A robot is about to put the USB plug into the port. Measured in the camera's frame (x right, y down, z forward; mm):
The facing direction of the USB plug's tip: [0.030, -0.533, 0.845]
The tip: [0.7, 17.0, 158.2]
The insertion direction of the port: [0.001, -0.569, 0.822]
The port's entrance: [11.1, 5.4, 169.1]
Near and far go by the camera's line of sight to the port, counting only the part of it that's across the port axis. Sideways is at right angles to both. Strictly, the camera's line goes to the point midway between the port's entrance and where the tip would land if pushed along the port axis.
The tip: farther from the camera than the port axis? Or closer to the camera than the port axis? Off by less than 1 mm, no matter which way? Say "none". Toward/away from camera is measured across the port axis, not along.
farther
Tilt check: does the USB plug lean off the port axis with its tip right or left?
right
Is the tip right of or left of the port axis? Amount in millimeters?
11 mm left
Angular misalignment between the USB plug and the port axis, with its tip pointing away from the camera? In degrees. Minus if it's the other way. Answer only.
3
